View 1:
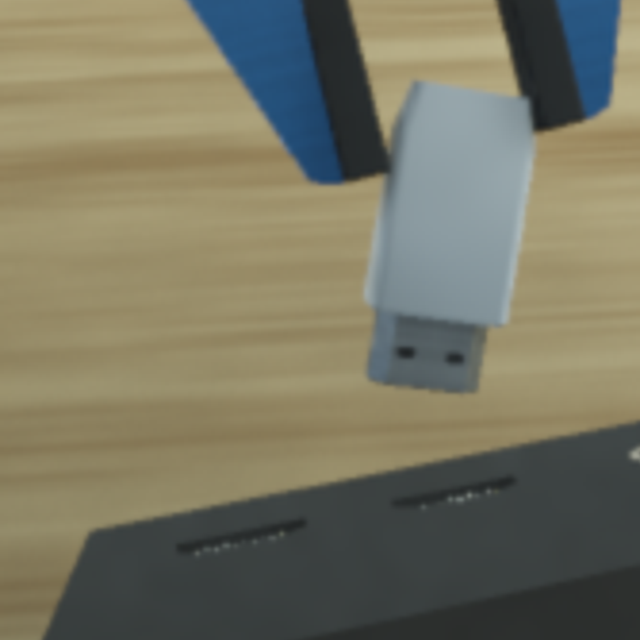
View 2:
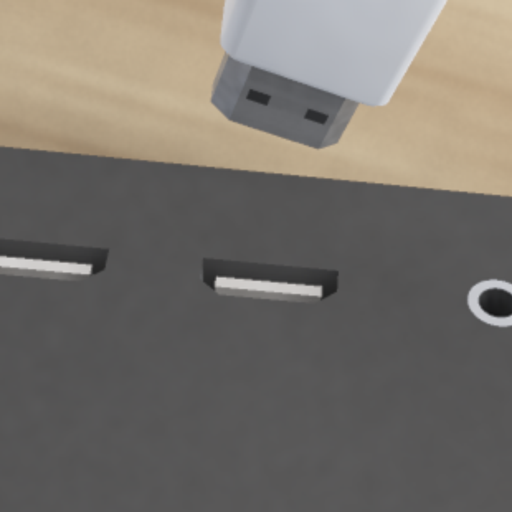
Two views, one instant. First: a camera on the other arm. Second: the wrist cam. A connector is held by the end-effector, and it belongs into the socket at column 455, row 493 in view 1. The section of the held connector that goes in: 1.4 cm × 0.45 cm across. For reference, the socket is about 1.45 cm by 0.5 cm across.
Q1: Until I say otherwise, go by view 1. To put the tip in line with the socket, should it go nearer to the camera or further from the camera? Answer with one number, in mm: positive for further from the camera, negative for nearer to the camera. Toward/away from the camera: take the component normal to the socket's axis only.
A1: -12.7
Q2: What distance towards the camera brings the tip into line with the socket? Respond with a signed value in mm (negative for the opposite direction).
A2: +12.7
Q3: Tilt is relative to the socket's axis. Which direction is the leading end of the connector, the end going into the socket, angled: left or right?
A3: left
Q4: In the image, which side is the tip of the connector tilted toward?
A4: Left
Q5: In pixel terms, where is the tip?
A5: (422, 386)
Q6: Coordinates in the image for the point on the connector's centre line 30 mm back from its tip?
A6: (461, 146)
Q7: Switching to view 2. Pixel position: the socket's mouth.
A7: (268, 281)
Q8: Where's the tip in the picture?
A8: (274, 121)
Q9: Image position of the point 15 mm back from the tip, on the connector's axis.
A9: (328, 7)
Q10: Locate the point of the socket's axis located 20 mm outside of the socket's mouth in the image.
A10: (277, 129)
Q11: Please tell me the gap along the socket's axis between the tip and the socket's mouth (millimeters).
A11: 10.4 mm
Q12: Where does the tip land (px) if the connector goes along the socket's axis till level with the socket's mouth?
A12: (270, 196)
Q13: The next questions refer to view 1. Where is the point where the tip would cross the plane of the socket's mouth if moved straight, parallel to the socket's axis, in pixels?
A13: (434, 469)
